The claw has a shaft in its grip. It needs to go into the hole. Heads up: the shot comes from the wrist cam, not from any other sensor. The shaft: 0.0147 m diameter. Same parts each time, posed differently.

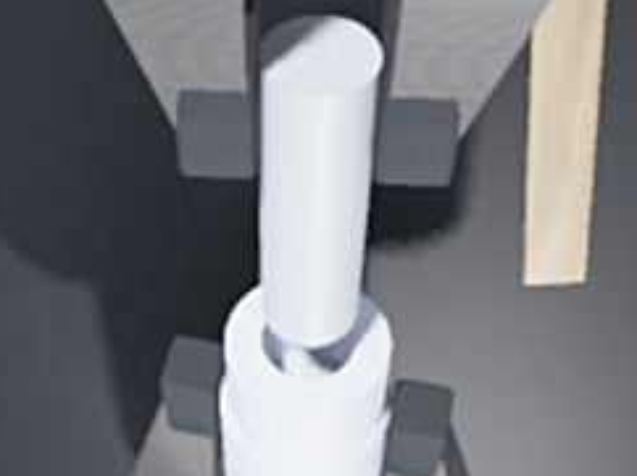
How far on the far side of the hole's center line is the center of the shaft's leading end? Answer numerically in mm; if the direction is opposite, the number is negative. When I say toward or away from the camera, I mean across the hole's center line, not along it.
0.0

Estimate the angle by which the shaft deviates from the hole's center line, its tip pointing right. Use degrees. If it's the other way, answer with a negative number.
0

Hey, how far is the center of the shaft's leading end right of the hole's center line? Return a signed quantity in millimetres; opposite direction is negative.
0.0

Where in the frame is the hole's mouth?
(308, 339)

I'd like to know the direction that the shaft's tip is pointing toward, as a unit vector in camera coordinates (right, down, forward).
[0.01, 0.65, 0.76]

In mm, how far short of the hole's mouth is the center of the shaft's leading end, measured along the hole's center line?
9.3 mm

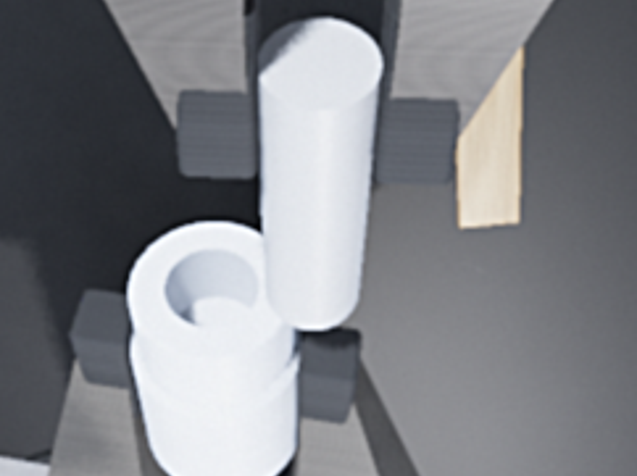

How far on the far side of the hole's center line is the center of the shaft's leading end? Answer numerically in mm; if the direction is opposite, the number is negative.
-3.3

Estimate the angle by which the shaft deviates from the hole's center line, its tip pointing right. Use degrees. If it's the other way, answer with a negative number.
0

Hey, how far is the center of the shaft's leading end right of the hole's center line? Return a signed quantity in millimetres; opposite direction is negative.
16.0

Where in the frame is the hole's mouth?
(211, 287)

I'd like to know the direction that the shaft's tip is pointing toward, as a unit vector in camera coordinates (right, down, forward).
[0.02, 0.58, 0.82]

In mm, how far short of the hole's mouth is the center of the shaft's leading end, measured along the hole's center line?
3.7 mm

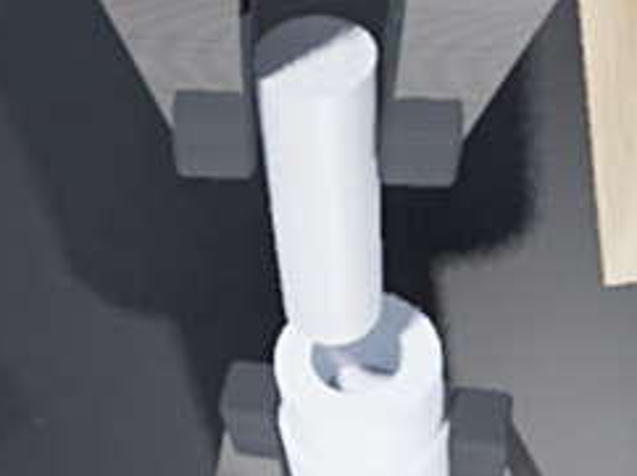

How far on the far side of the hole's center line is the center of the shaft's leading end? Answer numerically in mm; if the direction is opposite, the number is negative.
1.5

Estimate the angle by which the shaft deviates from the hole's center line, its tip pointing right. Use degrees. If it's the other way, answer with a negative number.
-2

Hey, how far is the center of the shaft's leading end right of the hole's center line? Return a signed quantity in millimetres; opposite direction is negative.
-2.6

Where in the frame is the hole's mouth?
(357, 354)

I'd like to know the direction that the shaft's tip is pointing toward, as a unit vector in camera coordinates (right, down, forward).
[0.10, 0.64, 0.76]

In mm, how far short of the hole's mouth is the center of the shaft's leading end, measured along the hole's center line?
12.1 mm

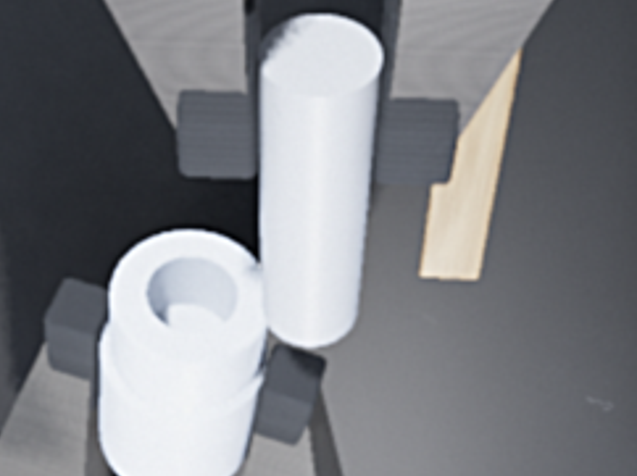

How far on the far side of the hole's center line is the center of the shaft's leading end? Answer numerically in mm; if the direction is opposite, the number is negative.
-5.3

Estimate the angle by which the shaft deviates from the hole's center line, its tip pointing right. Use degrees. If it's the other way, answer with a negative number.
8

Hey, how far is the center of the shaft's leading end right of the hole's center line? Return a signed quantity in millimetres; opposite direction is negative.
18.9

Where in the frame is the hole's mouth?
(192, 293)

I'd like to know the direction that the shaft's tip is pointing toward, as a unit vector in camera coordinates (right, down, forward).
[0.01, 0.65, 0.76]

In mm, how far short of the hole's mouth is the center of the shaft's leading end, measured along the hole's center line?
10.5 mm

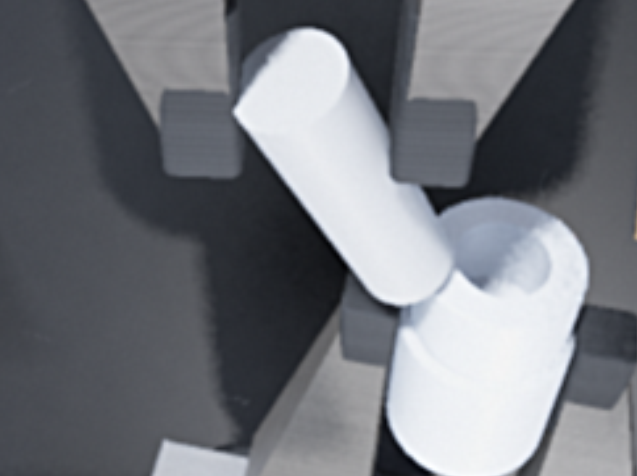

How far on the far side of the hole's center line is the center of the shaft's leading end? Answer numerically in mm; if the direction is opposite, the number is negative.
-6.7

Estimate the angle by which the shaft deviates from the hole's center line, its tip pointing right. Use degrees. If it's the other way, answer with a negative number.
18

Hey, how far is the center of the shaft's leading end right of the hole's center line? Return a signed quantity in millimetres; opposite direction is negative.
-14.8

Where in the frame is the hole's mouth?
(503, 259)

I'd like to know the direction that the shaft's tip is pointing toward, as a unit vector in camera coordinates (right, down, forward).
[0.38, 0.45, 0.81]

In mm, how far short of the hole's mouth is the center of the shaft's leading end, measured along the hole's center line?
3.2 mm

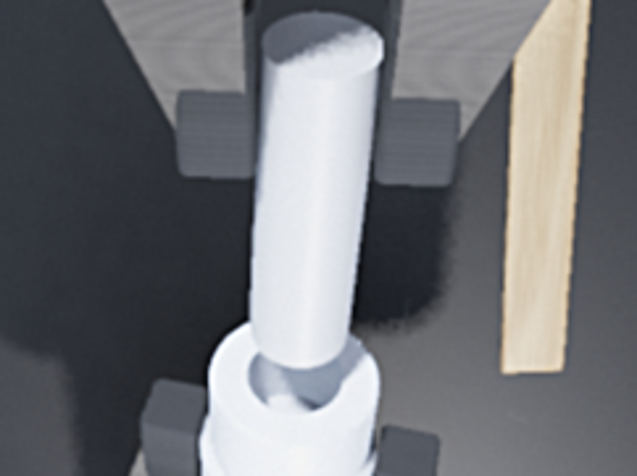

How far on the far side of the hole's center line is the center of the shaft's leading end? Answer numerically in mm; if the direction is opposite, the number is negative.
0.2

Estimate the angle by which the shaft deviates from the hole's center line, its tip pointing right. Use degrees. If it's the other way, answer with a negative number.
0

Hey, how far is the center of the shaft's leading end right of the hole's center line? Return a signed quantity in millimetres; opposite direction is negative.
0.0

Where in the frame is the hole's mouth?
(294, 375)

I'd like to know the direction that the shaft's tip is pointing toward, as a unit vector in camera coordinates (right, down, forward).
[-0.03, 0.74, 0.67]

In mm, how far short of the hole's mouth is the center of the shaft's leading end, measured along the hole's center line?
10.8 mm

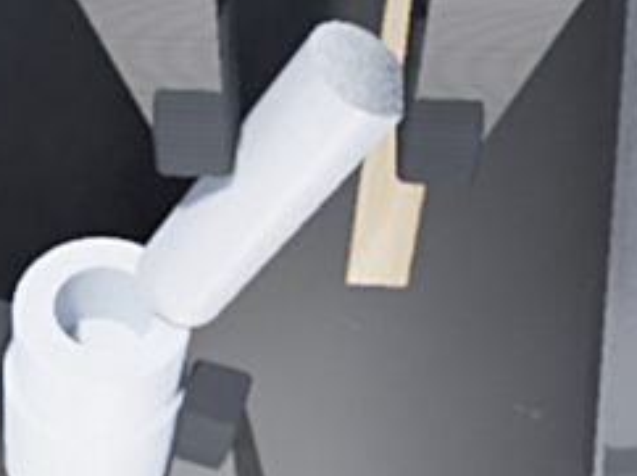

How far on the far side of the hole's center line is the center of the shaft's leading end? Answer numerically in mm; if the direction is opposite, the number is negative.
4.2

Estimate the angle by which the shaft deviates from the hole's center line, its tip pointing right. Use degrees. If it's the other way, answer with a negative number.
-19

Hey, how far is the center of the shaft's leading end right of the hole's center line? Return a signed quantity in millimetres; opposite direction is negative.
10.7

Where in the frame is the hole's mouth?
(104, 307)

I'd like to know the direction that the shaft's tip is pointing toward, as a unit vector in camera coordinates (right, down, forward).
[-0.48, 0.55, 0.68]

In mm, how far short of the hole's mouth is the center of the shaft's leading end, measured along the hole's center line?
3.1 mm

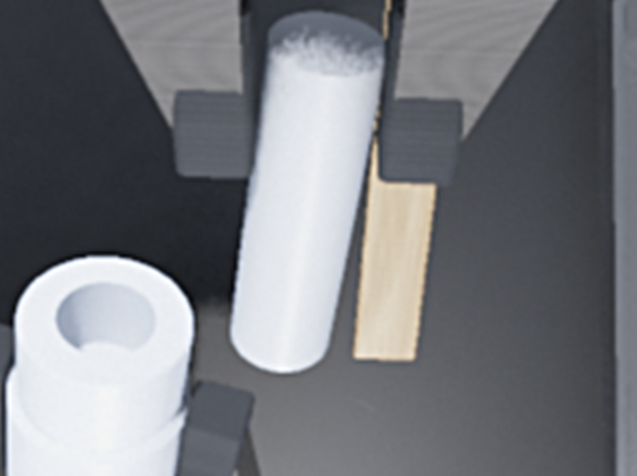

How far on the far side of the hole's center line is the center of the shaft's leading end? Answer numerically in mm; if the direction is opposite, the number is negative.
-0.8

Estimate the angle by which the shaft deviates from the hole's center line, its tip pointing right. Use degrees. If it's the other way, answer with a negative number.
3

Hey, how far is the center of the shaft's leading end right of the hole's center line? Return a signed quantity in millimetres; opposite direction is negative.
26.6

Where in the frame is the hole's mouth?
(106, 318)

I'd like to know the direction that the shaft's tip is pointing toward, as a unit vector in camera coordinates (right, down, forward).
[-0.10, 0.76, 0.64]

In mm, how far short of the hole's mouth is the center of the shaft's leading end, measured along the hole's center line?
3.2 mm
